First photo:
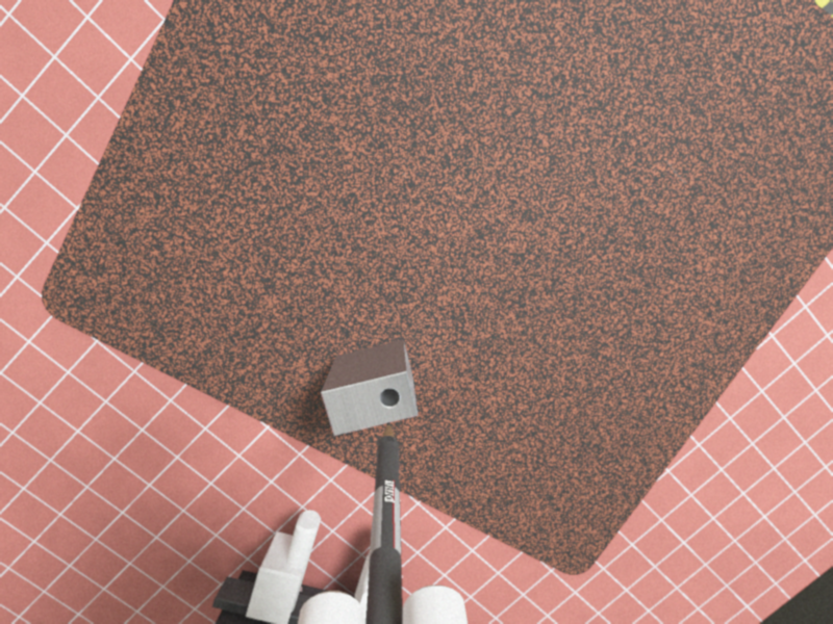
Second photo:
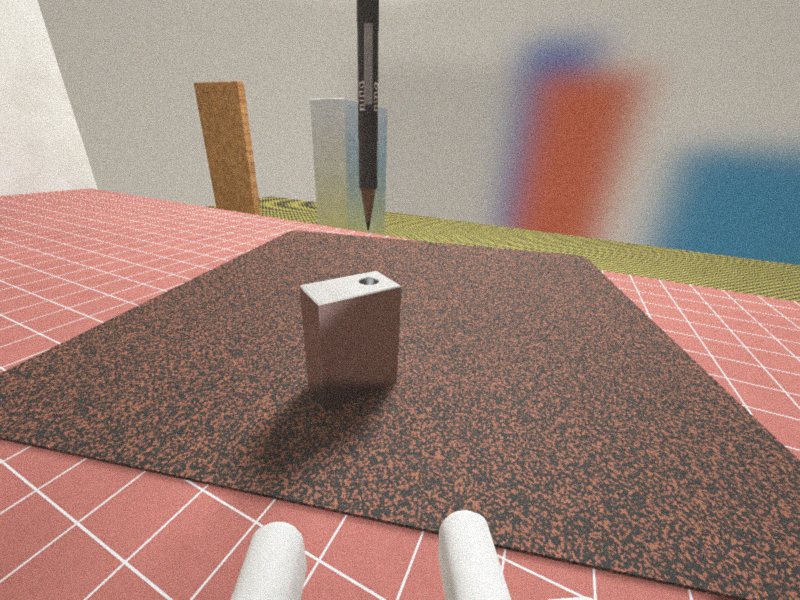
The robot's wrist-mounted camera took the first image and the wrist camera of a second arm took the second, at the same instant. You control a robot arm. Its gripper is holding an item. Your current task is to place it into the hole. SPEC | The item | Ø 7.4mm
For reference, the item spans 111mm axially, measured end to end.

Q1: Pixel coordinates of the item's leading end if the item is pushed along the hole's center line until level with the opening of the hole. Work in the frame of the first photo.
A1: (388, 398)

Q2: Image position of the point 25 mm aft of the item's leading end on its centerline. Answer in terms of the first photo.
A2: (387, 456)

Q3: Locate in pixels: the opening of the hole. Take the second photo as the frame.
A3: (368, 281)

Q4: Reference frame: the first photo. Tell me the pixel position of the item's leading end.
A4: (388, 422)

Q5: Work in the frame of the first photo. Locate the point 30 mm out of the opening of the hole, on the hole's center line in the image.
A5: (389, 429)

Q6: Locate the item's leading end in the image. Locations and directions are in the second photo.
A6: (368, 230)

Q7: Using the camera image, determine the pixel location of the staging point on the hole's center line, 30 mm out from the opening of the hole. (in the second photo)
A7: (369, 214)

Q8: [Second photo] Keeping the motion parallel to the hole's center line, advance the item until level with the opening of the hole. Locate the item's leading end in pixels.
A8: (368, 281)

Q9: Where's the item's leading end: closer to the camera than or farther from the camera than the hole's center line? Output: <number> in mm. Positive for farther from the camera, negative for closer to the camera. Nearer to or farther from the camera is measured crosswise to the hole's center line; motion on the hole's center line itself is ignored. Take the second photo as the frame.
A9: -0.6

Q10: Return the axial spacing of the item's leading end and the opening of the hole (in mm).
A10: 23.4

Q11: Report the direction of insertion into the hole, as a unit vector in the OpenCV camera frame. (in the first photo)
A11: [-0.06, -0.20, 0.98]

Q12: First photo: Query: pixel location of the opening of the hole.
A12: (389, 397)

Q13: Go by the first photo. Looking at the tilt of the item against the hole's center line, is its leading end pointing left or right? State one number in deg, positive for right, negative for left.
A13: 0
